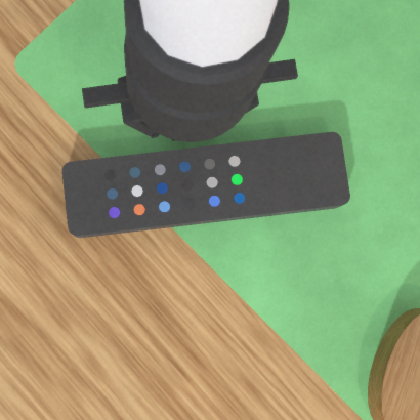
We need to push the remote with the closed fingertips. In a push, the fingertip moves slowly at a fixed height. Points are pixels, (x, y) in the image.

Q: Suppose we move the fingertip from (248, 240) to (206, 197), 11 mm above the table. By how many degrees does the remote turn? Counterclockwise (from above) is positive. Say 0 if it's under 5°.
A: 0
